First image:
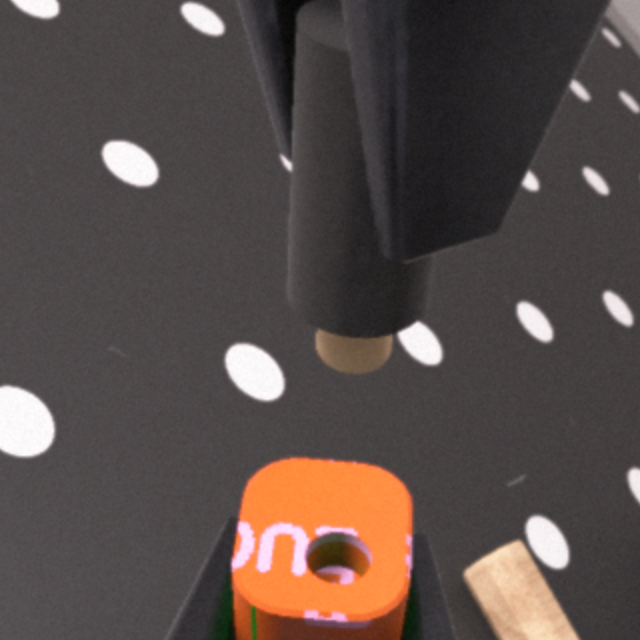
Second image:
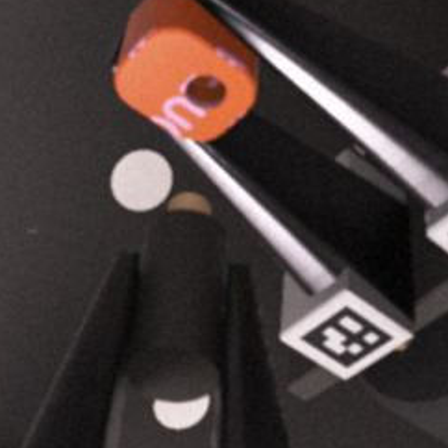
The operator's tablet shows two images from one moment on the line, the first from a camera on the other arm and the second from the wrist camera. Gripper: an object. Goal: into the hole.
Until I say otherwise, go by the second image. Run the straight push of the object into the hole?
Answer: Yes. It's lined up and straight, so push it straight in.
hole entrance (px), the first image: (338, 556)
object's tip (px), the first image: (353, 349)
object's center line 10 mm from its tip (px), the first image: (362, 245)
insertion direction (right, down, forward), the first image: [-0.08, 0.64, 0.76]
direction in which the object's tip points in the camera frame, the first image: [-0.08, 0.64, 0.77]
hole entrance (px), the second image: (206, 92)
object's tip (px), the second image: (189, 207)
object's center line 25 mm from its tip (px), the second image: (173, 359)
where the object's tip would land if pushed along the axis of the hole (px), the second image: (204, 92)
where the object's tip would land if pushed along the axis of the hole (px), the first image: (337, 555)
